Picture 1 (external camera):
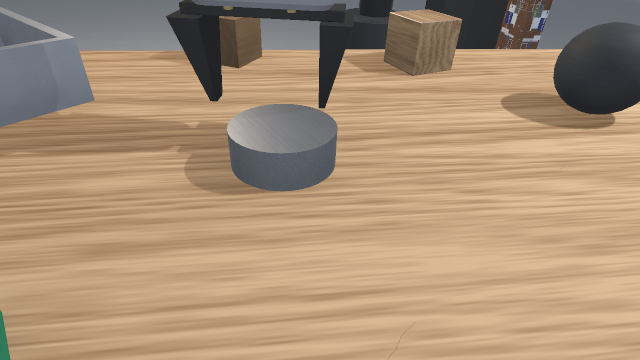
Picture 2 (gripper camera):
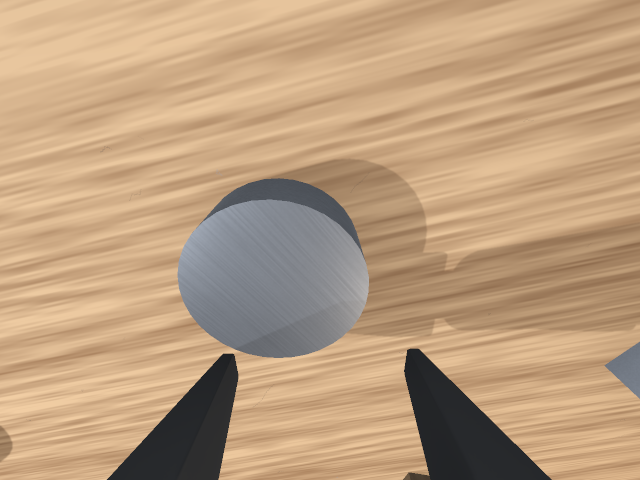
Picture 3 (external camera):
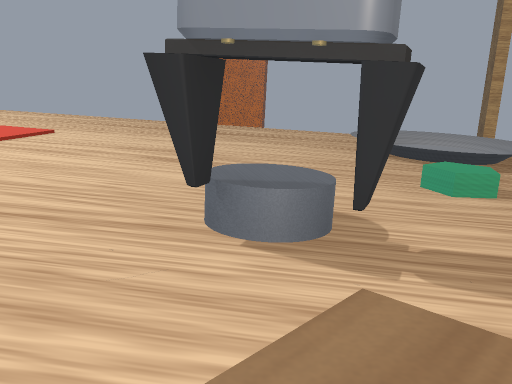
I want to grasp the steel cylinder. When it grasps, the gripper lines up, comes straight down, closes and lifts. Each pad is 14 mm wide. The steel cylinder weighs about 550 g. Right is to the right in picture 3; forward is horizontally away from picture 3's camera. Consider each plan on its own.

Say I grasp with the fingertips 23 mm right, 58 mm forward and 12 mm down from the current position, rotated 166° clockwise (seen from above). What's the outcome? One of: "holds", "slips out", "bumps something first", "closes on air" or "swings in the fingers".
bumps something first

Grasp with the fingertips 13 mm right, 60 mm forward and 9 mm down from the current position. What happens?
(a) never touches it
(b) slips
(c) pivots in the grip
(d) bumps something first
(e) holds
b
